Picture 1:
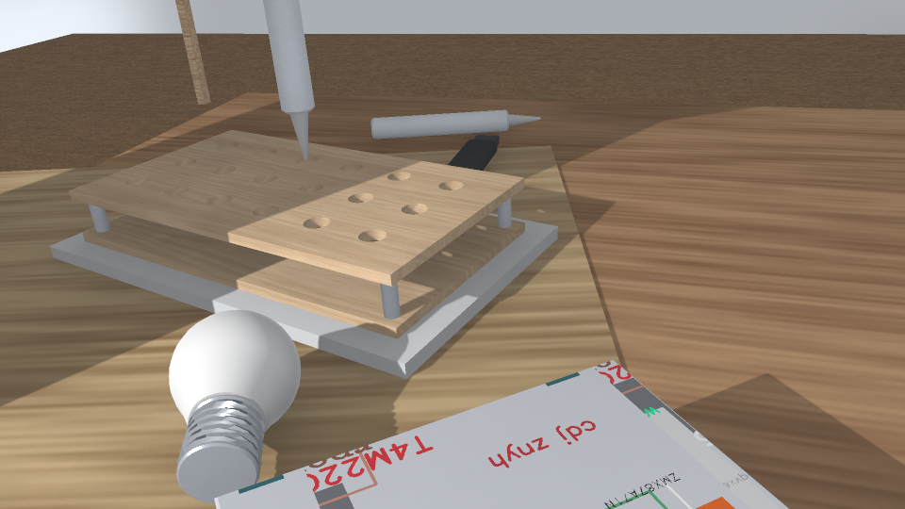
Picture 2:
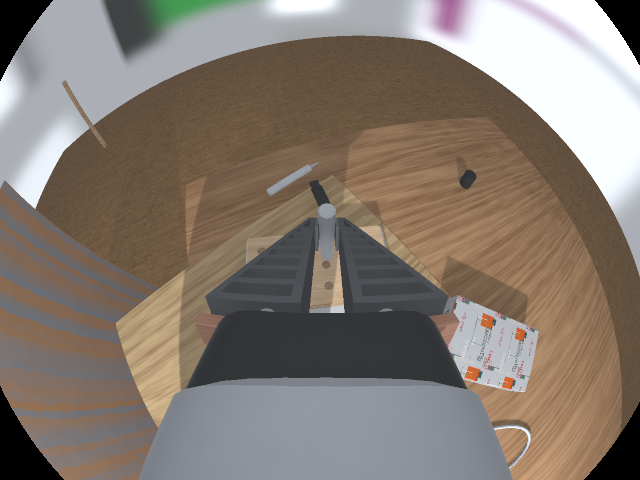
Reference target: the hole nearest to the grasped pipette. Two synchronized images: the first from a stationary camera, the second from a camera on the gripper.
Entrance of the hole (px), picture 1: [311, 187]
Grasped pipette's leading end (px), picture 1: [306, 159]
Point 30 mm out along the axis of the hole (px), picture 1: [298, 106]
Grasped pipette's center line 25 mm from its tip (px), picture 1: [295, 88]
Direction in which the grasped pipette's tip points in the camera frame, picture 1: [0.06, 0.89, 0.46]
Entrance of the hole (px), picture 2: [326, 264]
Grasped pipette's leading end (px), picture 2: [326, 261]
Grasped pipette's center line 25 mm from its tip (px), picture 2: [326, 251]
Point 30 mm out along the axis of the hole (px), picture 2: [326, 253]
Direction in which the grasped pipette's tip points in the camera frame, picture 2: [0.01, 0.46, 0.89]
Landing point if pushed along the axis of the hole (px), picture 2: [326, 265]
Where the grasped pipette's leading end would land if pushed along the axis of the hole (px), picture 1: [311, 189]

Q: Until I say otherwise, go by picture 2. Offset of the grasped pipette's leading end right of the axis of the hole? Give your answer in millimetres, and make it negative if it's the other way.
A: 1

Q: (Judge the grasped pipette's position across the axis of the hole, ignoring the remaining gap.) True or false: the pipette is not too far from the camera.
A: True

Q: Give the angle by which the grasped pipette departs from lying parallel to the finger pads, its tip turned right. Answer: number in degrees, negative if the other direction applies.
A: 0

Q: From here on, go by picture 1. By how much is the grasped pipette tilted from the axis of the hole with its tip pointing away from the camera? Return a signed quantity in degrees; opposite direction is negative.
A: 0
